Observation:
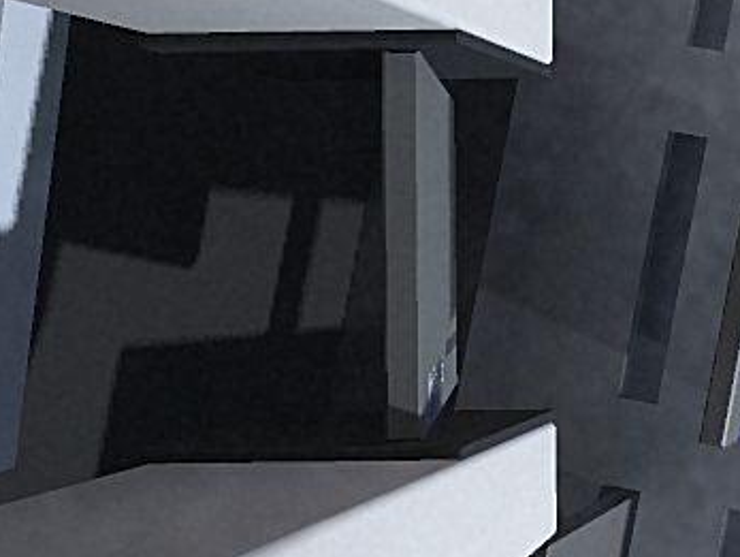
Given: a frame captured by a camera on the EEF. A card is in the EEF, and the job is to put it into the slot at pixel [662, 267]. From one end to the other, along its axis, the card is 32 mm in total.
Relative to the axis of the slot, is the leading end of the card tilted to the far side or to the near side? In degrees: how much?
21.8° to the far side
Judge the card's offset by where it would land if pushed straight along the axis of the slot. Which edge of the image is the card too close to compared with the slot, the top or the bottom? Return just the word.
top
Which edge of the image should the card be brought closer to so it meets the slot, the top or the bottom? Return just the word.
bottom
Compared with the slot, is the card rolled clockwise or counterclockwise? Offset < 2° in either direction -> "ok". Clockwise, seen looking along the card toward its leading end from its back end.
counterclockwise
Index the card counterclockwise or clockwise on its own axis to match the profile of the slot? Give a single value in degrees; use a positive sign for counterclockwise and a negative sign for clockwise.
-11.3
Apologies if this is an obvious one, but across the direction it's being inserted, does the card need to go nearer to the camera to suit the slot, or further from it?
nearer
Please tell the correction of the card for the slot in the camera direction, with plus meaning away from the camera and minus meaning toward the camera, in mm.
-15.4 mm
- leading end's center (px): (442, 242)
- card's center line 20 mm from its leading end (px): (420, 244)
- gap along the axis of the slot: 12.4 mm
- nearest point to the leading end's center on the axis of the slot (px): (619, 267)
